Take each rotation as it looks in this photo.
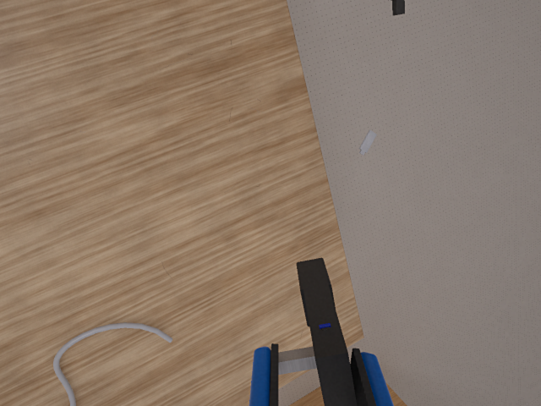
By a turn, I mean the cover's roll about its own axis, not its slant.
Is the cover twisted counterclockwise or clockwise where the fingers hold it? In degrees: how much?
counterclockwise, 15°

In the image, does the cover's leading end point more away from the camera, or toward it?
away
